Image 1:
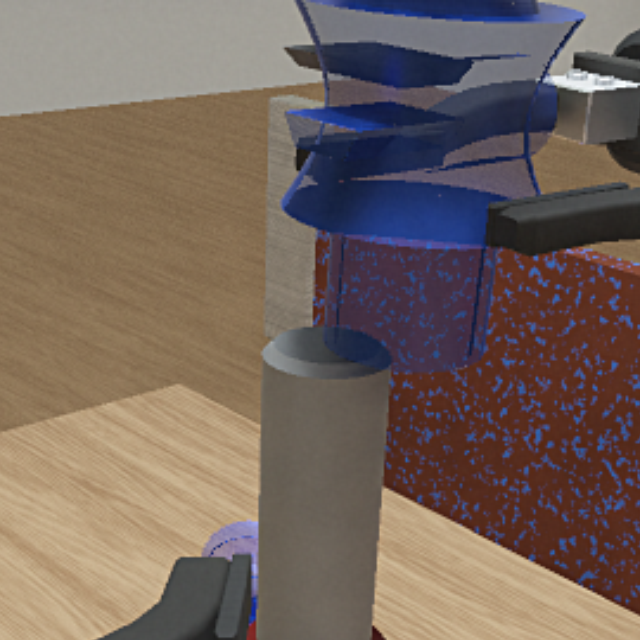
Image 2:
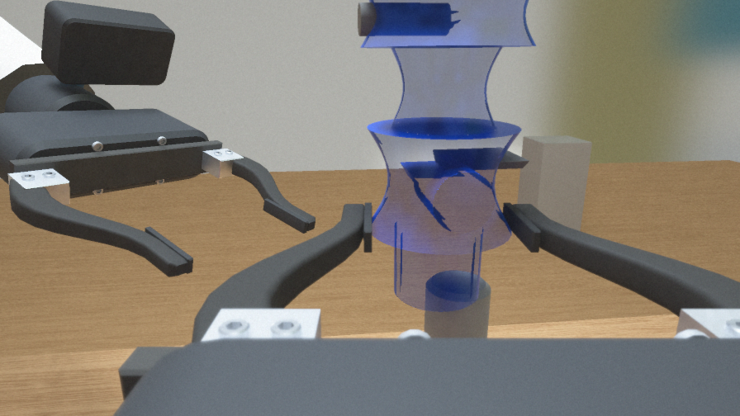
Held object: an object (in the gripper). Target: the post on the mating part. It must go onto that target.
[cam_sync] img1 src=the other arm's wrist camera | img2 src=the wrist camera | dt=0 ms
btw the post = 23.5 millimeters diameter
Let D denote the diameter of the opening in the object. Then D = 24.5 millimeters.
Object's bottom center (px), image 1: (403, 344)
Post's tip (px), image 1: (327, 344)
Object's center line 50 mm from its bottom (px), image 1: (433, 42)
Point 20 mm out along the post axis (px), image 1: (332, 233)
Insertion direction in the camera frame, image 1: [-0.04, 0.87, 0.50]
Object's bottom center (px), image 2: (435, 290)
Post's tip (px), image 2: (458, 281)
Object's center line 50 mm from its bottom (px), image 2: (441, 145)
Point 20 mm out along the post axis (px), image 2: (461, 229)
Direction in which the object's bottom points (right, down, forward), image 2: [0.01, 0.95, 0.31]
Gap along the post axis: 1.3 mm
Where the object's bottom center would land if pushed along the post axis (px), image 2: (435, 293)
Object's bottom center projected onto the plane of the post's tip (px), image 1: (402, 351)
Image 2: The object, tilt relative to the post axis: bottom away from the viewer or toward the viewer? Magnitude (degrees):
Away, 1.4 deg
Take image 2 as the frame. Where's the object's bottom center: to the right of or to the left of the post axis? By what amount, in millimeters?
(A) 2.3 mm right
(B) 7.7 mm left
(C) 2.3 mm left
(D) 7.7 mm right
B
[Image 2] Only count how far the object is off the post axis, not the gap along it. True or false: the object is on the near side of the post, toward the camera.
True
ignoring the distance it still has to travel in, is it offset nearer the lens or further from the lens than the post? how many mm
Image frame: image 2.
nearer the lens, 11.2 mm
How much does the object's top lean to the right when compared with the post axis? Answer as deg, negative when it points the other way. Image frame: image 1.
1.3
